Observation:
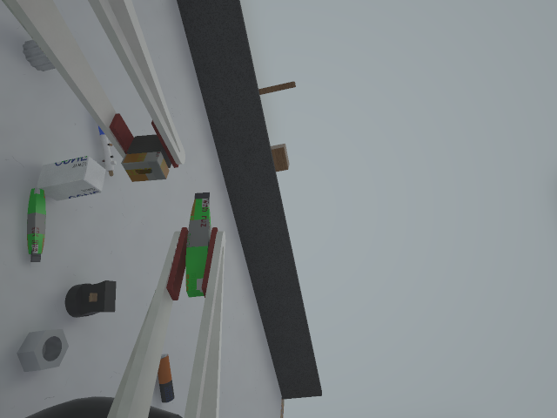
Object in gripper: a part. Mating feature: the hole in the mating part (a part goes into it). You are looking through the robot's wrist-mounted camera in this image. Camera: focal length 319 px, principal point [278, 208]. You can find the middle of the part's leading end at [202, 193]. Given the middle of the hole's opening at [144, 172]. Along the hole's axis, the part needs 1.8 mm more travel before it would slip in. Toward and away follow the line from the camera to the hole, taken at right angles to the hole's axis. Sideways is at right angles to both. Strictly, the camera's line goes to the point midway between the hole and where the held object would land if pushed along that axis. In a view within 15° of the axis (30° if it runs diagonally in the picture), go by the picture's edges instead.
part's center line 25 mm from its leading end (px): [200, 231]
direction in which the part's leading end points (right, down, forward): [-0.12, -0.72, 0.69]
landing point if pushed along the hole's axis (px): [203, 191]
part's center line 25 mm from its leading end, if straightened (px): [194, 232]
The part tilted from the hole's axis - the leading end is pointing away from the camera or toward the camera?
away
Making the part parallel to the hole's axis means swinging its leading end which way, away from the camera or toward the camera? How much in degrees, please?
4.3° toward
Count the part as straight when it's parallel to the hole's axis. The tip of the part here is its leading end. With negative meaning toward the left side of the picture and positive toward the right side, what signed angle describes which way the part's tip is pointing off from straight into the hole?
-5.2°
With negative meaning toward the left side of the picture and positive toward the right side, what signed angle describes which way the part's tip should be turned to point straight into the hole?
+5.2°
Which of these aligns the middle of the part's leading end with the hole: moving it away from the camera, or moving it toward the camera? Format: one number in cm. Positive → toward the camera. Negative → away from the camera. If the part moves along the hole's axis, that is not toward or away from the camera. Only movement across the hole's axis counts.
0.1
